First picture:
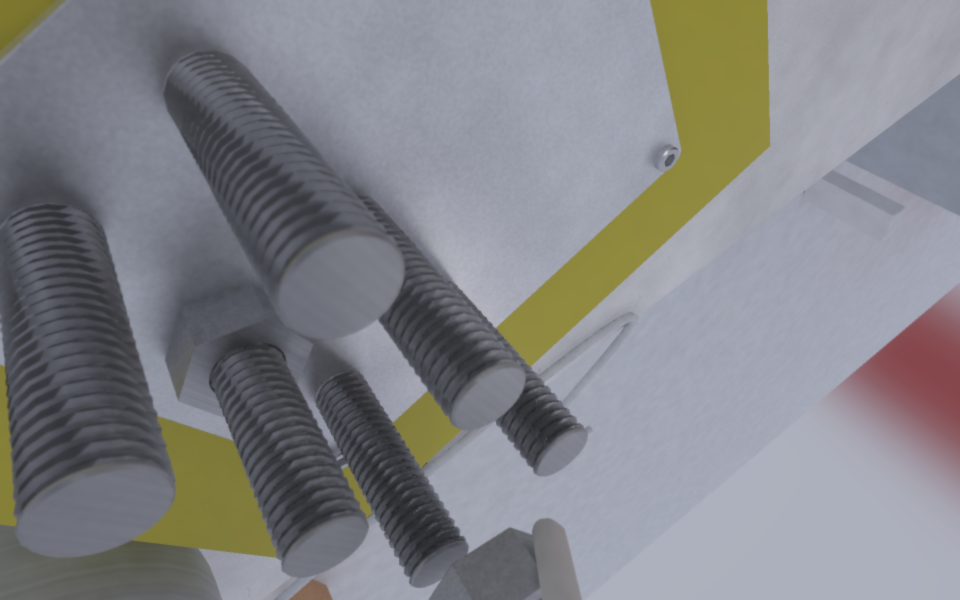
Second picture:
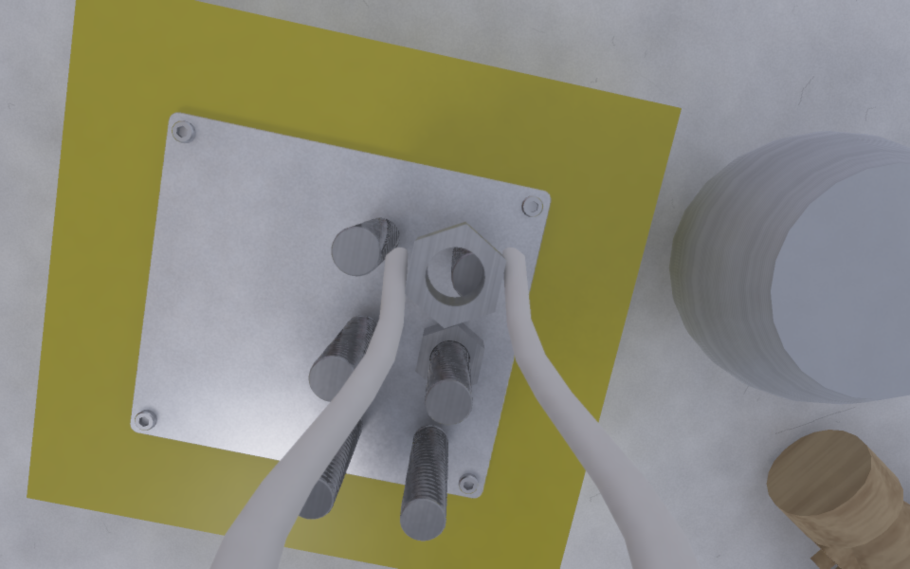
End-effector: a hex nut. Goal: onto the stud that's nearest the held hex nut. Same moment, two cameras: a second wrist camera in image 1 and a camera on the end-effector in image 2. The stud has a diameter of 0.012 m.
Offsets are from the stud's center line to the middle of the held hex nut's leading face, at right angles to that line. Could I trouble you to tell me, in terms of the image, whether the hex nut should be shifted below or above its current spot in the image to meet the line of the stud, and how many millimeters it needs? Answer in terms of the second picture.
Below, 2 mm
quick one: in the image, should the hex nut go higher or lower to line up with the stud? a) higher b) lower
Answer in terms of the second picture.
b
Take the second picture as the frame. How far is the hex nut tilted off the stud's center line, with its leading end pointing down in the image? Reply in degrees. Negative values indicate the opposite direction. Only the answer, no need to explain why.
0
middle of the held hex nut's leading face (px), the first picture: (480, 568)
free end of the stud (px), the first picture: (441, 566)
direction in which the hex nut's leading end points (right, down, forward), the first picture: [-0.54, -0.59, 0.60]
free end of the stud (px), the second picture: (476, 276)
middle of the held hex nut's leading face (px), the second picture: (455, 270)
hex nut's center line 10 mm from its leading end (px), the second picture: (455, 276)
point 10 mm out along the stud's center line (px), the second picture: (478, 284)
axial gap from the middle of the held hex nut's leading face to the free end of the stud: 4 mm
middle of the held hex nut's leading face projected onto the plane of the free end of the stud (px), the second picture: (455, 267)
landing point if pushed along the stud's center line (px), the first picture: (466, 546)
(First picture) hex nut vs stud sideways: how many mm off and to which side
5 mm, right
